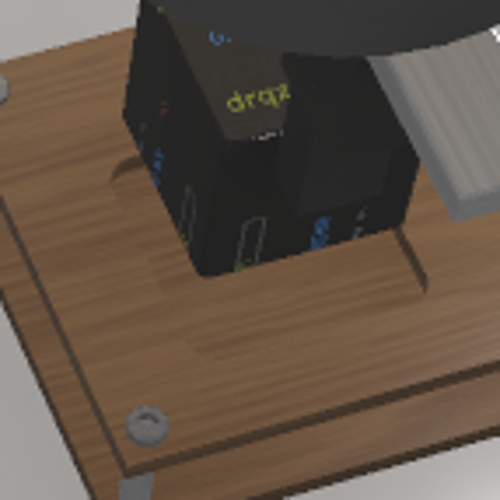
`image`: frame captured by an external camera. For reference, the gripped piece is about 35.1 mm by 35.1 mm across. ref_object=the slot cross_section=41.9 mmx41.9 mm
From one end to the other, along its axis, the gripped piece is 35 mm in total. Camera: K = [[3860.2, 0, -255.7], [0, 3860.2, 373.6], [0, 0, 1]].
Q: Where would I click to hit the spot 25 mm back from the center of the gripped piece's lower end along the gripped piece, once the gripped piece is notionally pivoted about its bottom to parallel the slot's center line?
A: (282, 71)

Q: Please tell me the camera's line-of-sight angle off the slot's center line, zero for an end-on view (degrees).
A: 36°

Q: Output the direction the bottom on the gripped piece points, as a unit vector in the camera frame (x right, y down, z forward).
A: [-0.01, 0.55, 0.84]

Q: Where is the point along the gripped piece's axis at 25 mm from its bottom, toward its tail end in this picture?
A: (282, 71)

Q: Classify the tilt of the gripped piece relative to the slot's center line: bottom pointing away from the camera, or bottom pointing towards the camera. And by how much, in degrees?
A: 0°

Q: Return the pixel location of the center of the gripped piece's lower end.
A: (262, 168)

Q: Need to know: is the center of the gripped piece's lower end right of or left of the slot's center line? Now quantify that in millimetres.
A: Left, 3.0 mm

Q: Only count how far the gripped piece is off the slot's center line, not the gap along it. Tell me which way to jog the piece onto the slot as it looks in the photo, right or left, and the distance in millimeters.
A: Right, 3.0 millimeters

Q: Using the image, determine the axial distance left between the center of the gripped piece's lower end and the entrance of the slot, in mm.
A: 19.0 mm

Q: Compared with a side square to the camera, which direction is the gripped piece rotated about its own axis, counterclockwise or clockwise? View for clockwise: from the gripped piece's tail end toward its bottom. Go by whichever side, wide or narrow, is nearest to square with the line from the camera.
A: Counterclockwise

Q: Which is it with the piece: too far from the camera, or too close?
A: Too close to the camera, 2.1 mm.

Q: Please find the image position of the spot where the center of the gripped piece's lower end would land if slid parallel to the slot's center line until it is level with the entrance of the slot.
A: (247, 237)

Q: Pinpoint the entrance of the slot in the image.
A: (268, 231)
